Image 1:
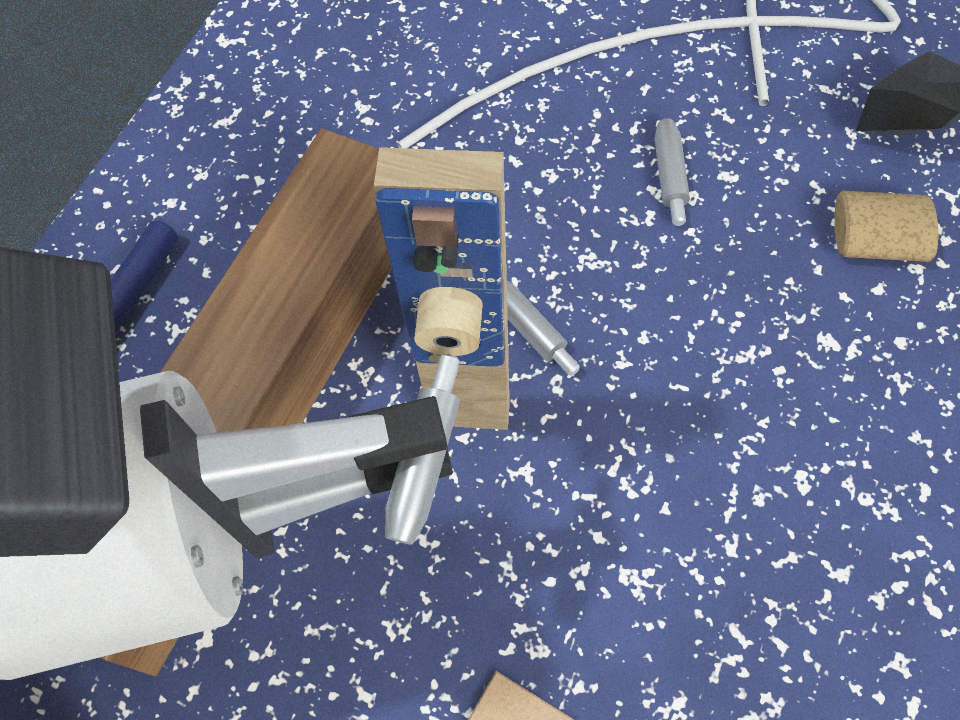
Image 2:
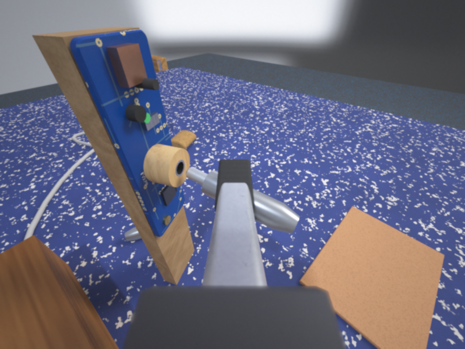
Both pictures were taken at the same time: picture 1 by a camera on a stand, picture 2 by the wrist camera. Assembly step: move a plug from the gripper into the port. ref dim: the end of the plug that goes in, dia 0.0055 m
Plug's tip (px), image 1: (450, 356)
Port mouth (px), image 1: (446, 342)
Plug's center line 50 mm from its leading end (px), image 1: (399, 539)
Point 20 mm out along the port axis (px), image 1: (439, 411)
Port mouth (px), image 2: (180, 168)
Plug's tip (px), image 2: (188, 171)
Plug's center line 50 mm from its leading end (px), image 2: (295, 224)
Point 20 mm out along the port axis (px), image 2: (222, 177)
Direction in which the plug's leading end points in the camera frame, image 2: [-0.87, -0.40, 0.29]
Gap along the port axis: 3 mm
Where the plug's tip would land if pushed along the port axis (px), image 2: (182, 170)
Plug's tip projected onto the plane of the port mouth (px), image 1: (451, 345)
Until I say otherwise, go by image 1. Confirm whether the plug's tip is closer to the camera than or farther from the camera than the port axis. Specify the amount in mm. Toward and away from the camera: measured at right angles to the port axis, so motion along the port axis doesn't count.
Farther, 2 mm
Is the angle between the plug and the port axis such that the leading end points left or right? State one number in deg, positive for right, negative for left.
10
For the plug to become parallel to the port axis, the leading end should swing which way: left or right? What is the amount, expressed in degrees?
Left, 10°
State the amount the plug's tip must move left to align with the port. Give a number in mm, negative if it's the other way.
1
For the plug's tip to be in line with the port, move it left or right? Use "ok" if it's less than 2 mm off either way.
ok
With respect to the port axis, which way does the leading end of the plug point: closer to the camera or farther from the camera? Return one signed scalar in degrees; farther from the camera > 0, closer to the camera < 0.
-8
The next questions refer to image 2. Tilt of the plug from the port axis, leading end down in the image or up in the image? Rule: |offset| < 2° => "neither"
Up
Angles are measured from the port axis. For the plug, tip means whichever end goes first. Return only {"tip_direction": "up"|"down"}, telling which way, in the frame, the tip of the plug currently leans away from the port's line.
{"tip_direction": "up"}
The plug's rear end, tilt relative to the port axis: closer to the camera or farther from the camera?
Closer
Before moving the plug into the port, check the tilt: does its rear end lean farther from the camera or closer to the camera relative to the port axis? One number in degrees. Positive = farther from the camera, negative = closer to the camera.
-3
